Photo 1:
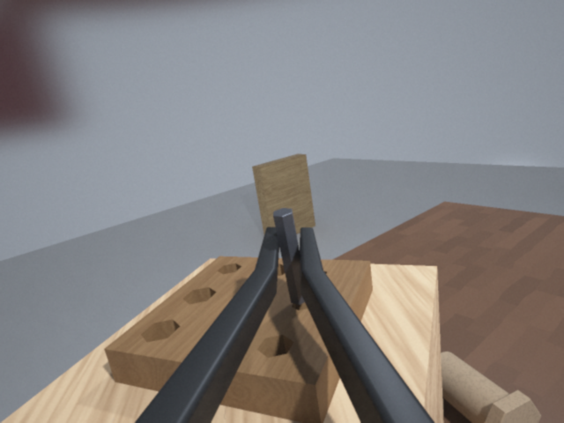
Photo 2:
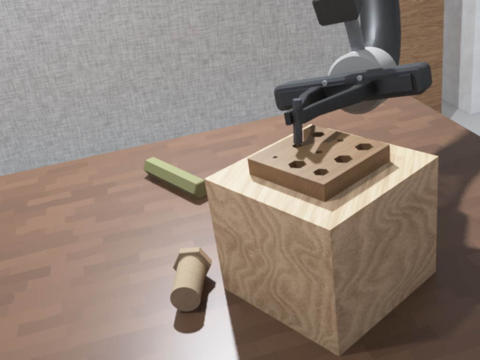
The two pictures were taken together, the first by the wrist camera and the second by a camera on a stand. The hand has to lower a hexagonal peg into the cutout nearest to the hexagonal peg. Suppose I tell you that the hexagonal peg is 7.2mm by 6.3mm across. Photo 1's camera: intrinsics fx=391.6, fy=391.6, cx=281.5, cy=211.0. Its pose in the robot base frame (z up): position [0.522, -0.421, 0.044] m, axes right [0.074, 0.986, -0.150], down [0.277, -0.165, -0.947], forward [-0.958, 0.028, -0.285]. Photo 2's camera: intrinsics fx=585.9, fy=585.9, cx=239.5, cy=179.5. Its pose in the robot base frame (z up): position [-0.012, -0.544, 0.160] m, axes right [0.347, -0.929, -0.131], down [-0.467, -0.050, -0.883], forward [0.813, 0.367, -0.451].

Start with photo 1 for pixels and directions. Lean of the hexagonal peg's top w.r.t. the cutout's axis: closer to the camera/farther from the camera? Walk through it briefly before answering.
If it were straight, the hexagonal peg would be seen about 61° from end-on
It's seen about 54° from end-on
Its top leans 61 - 54 = 7° closer to the camera, so its tip points farther from the camera
=> closer
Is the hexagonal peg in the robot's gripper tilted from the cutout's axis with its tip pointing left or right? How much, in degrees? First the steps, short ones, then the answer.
Tip at [299, 299]
30 mm back along its center line: [285, 226]
If it were straight, that would be at [287, 222]
The difference has a component of 2.7 px left
At about 2.94 px/mm, that's 2.7 / 2.94 = 0.9 mm
Its top leans asin(0.9 / 30) = 2° that way, so its tip points right
=> 2 deg right
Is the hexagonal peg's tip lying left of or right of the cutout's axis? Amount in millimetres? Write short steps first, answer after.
Tip at [299, 299], cutout at [302, 303]
Gap along the axis ≈ 2.1 mm
Pushed straight in, it lands at [300, 304]
Its miss has a component of 2.4 px left
Scale that way ≈ 2.72 px/mm
Offset = 2.4 / 2.72 = 0.9 mm
=> 0.9 mm left
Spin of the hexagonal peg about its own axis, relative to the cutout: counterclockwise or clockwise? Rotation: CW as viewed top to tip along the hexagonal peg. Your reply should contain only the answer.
counterclockwise
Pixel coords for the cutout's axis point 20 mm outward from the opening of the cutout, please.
[294, 254]
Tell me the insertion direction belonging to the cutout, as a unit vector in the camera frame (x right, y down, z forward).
[0.15, 0.95, 0.28]
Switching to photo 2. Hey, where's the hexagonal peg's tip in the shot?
[298, 143]
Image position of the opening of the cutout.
[297, 145]
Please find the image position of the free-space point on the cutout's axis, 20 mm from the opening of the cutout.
[295, 122]
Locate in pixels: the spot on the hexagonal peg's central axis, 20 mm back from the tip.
[297, 118]
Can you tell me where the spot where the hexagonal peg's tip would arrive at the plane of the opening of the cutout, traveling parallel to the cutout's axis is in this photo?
[298, 145]
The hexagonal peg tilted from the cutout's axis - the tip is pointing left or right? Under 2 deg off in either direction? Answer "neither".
left
